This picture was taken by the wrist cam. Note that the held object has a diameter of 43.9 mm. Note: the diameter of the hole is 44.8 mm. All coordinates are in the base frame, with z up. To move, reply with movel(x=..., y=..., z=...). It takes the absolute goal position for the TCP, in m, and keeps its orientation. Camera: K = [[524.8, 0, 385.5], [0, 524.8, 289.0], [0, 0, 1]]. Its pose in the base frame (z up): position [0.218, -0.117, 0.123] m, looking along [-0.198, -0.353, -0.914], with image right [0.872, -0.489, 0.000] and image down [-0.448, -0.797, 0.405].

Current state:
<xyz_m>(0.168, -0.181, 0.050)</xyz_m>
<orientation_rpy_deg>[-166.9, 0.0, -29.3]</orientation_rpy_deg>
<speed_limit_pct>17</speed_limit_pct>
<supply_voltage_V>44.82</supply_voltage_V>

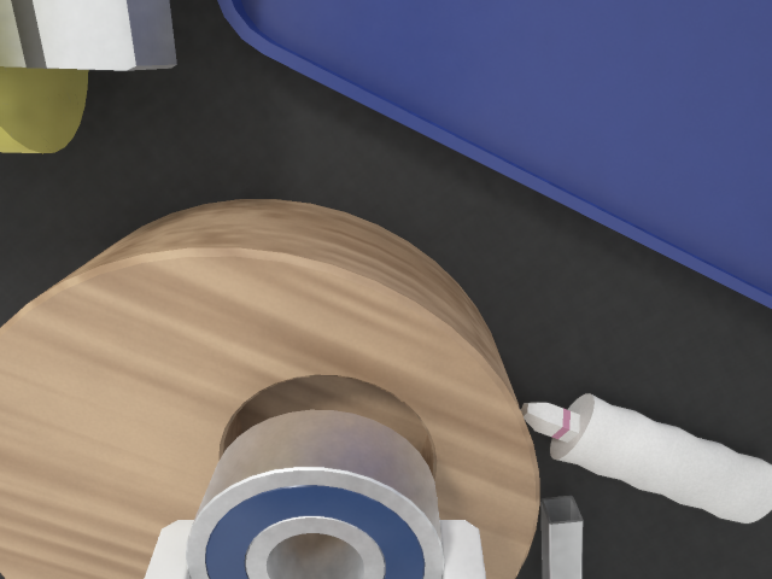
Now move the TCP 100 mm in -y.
movel(x=0.168, y=-0.281, z=0.050)

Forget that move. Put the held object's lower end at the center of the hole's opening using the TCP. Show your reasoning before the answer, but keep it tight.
Now at (0.168, -0.181, 0.050)
Move by (0.000, 0.000, -0.010)
x: 0.168 + 0.000 = 0.168
y: -0.181 + 0.000 = -0.181
z: 0.050 - 0.010 = 0.040
Final answer: movel(x=0.168, y=-0.181, z=0.040)
